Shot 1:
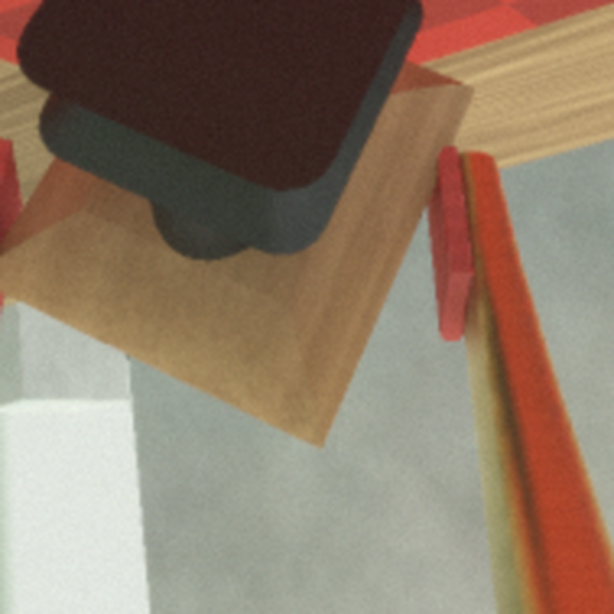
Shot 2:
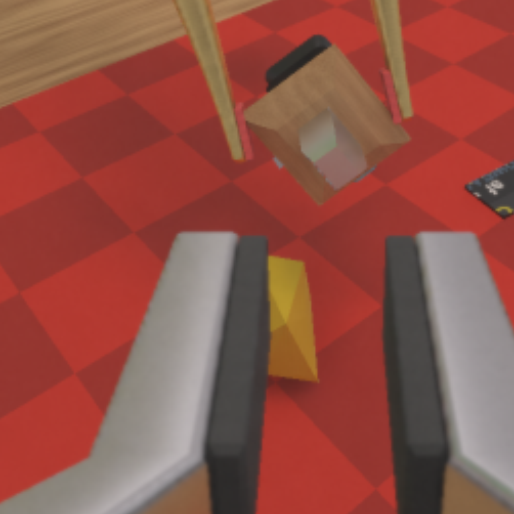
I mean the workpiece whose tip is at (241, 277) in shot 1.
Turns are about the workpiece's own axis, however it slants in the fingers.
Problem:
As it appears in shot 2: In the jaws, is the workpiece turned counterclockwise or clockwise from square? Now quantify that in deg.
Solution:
25 deg counterclockwise
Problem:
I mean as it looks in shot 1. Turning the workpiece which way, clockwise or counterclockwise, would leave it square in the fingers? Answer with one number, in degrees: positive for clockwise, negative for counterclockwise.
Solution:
-25
